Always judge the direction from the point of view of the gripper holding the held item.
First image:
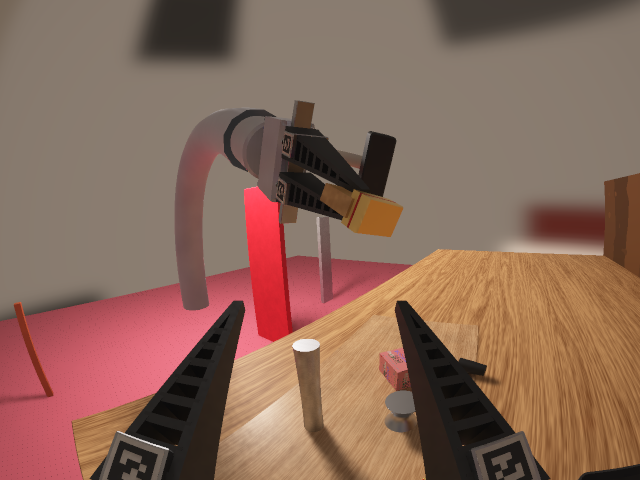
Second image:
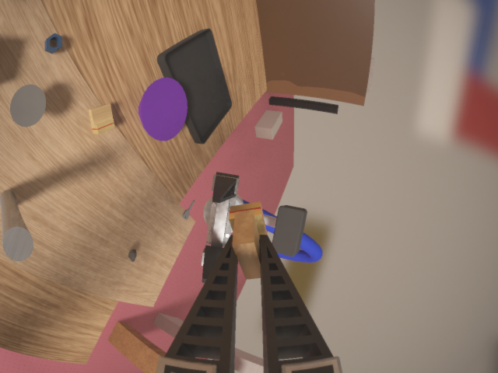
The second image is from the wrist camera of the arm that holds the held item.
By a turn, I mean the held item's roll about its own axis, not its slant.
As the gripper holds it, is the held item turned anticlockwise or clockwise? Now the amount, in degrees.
Anticlockwise, 11 deg
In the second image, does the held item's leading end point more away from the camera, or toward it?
Away
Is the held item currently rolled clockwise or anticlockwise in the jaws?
Anticlockwise
